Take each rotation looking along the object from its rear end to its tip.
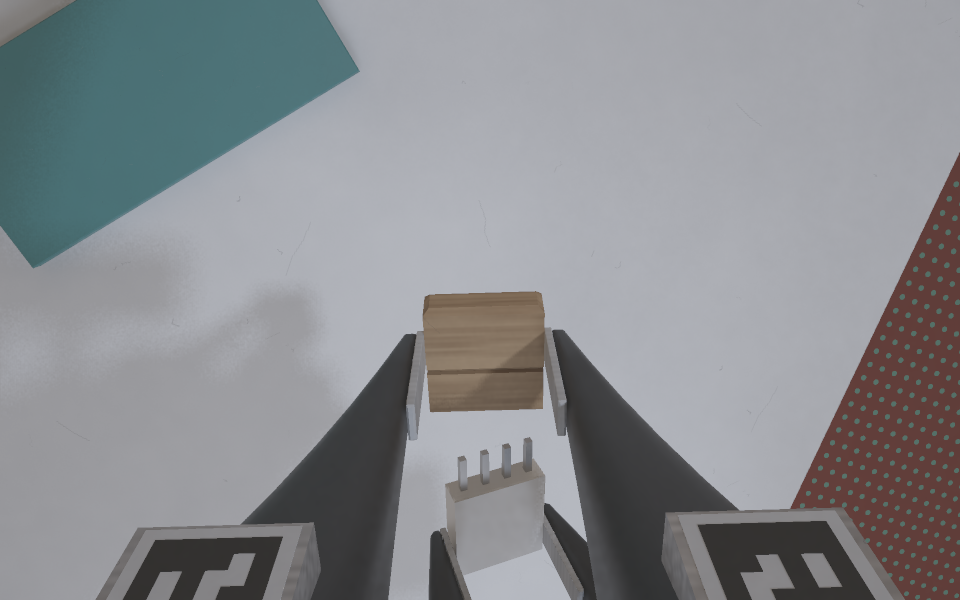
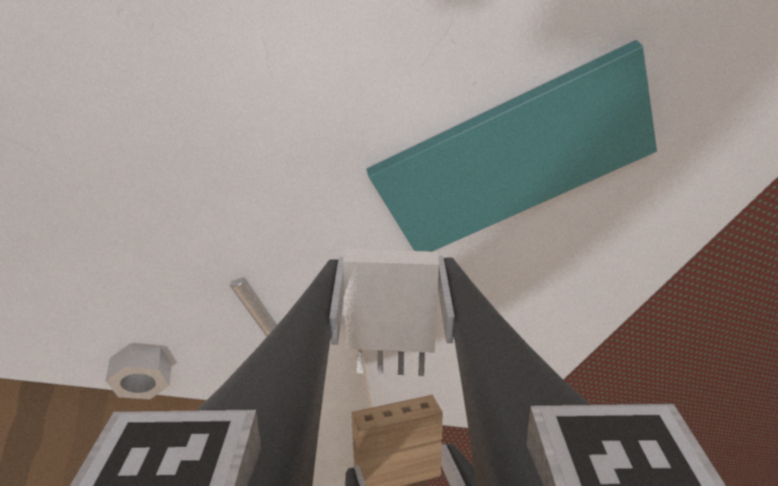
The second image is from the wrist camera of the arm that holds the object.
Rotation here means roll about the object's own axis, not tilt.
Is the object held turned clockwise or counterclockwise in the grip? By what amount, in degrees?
Clockwise, 4.1°
